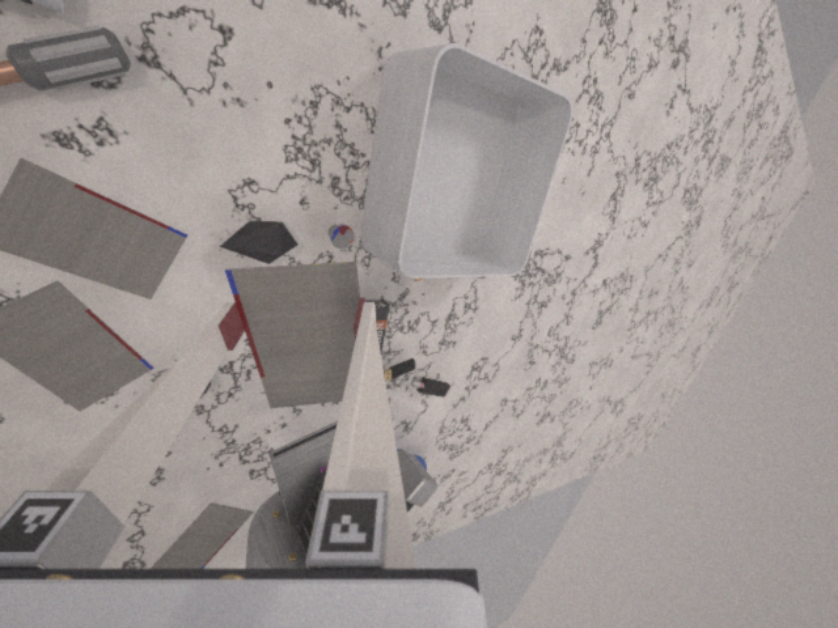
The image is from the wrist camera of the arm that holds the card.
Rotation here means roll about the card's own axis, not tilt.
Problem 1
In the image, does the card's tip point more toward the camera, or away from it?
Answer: away
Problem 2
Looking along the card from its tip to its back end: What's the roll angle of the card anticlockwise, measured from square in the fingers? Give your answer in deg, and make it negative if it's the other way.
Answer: -8
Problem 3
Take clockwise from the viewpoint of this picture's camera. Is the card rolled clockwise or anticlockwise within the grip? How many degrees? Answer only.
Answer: anticlockwise, 8°
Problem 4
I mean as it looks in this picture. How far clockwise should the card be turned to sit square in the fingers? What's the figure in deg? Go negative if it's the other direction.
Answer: 8
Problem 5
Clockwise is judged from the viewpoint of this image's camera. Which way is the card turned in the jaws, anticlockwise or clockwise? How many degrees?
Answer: anticlockwise, 8°
